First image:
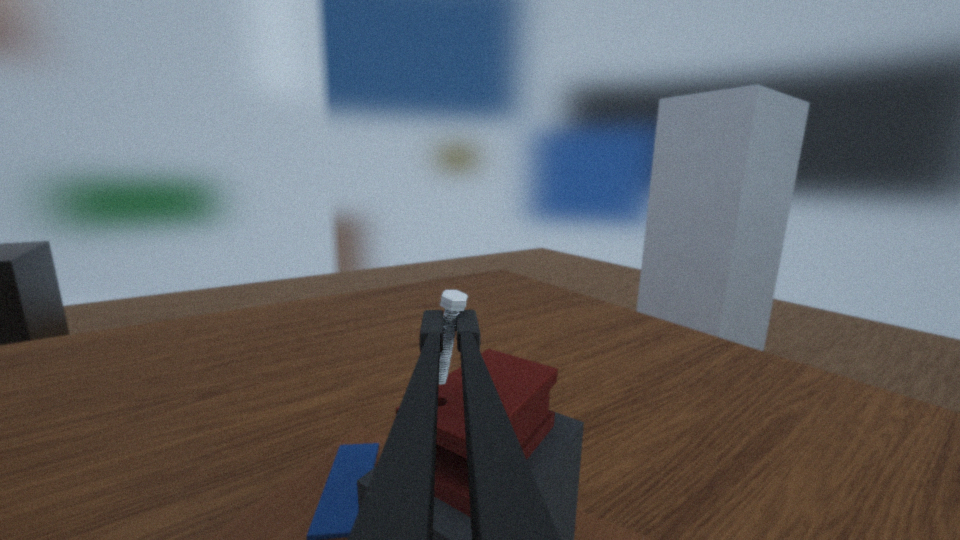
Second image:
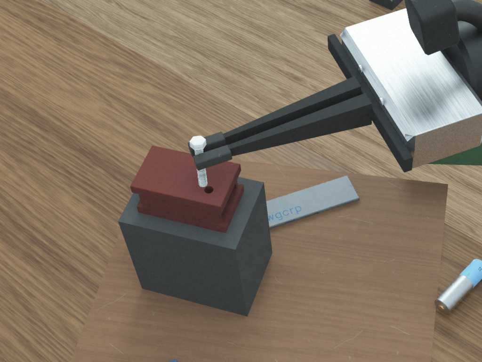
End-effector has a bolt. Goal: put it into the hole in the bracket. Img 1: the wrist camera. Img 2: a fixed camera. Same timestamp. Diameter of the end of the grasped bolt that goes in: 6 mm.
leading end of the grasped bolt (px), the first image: (439, 380)
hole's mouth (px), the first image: (439, 401)
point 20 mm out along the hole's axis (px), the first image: (439, 356)
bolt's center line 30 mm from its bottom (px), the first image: (451, 314)
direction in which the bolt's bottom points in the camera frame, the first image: [-0.19, 0.94, 0.28]
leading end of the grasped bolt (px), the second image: (203, 184)
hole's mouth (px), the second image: (208, 189)
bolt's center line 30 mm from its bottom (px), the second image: (198, 150)
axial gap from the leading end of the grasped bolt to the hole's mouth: 7.7 mm
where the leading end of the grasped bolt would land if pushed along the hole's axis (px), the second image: (204, 191)
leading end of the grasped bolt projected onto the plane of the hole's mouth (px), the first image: (439, 397)
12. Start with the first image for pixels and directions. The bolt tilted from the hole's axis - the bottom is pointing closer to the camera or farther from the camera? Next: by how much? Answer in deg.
farther, 5°
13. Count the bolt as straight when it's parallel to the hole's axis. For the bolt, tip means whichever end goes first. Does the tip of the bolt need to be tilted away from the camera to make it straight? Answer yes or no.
no
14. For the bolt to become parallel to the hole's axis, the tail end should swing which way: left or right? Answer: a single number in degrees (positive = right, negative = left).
-9
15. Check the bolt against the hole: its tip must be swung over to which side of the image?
Right
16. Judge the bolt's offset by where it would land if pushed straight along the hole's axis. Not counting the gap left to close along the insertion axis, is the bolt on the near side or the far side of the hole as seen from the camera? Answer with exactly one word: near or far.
far
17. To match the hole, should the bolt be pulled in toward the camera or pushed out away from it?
Pulled in
